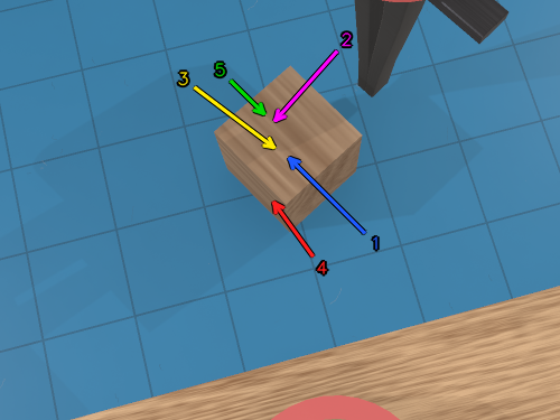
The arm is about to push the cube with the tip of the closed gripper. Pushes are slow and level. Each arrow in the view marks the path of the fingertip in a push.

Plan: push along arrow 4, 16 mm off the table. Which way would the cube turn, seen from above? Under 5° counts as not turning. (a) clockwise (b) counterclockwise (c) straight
a
